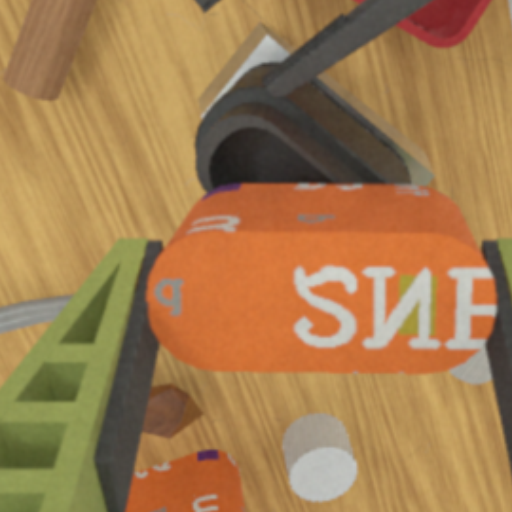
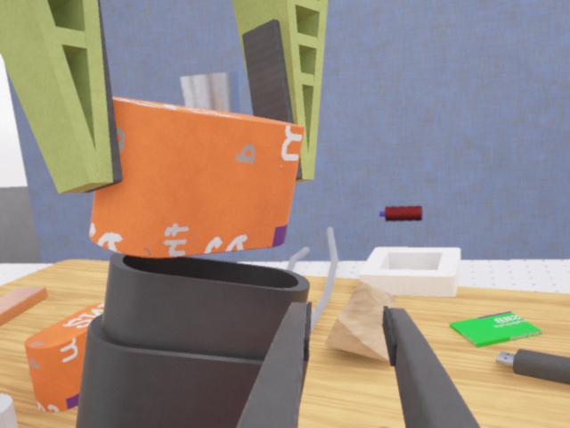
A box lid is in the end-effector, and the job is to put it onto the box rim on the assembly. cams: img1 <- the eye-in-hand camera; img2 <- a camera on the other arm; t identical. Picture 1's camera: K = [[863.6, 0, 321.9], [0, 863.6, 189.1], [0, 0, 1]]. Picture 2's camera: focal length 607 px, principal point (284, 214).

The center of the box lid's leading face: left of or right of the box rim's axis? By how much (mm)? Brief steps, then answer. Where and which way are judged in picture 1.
Leading end at (325, 243), box rim at (306, 214)
Gap along the axis ≈ 6.4 mm
Pushed straight on, it lands at (326, 232)
Its miss has a component of 21.6 px right
Scale that way ≈ 5.73 px/mm
Offset = 21.6 / 5.73 = 3.8 mm
Final answer: Right, 3.8 mm
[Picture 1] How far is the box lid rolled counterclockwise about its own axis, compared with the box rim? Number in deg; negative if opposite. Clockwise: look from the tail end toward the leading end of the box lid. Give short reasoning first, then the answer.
Across its leading end, its midline runs from (184, 242) to (467, 244)
Matched to the box rim, that would run from (214, 153) to (431, 329)
So it's rolled about 40° counterclockwise
Final answer: 40
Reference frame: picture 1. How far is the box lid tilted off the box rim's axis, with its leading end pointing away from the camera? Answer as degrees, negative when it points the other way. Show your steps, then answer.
If it were straight, the box lid would be seen about 18° from end-on
It's seen about 18° from end-on
Its tail end leans 18 - 18 = 0°
Final answer: 0
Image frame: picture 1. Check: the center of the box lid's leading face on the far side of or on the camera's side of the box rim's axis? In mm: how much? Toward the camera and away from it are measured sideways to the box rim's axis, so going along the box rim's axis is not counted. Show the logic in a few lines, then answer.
Picture 1: leading end at (325, 243), box rim at (306, 214)
Picture 2: leading end at (195, 238), box rim at (212, 269)
Let g be the gap along the axis, d the offset away from picture 1's camera, and s the offset to the right in picture 1
s ≈ 3.8 mm
In picture 1 it looks 4.2 mm out along the axis: 0.27 g + 0.96 d - 0.04 s = 4.2
In picture 2 it looks 6.1 mm out along the axis: 0.96 g + 0.23 d - 0.17 s = 6.1
Solving: g = 6.4 mm, d = 2.7 mm
Final answer: Far side, 2.7 mm
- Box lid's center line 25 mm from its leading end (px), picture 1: (321, 297)
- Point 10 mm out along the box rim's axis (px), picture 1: (304, 231)
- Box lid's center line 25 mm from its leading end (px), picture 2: (212, 124)
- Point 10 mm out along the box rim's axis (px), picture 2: (219, 226)
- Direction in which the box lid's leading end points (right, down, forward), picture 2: [-0.17, 0.97, 0.18]
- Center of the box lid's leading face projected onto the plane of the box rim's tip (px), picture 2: (191, 266)
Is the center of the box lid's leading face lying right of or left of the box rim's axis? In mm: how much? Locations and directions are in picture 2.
Left, 4.7 mm
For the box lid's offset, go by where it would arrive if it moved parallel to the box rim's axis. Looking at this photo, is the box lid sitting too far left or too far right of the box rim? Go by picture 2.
It's sitting too far left.
